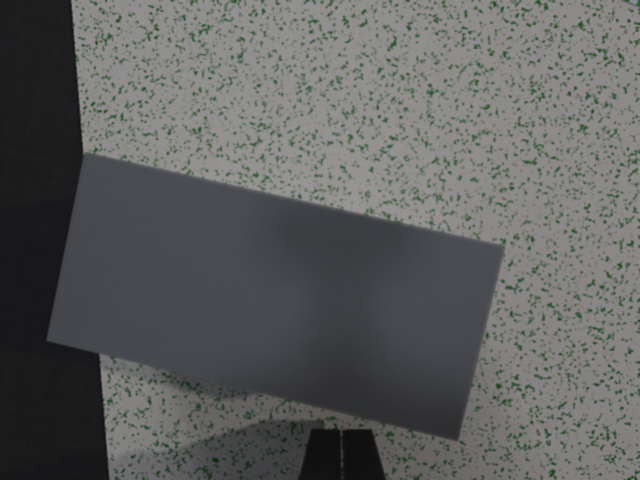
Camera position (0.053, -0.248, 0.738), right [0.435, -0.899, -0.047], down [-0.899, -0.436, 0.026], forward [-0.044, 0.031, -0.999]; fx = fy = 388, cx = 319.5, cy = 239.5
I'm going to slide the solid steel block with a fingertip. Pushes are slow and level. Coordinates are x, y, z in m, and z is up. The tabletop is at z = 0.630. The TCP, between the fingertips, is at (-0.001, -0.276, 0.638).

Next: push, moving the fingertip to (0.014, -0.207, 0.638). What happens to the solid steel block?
It slides, and turns clockwise by about 15° (seen from above).
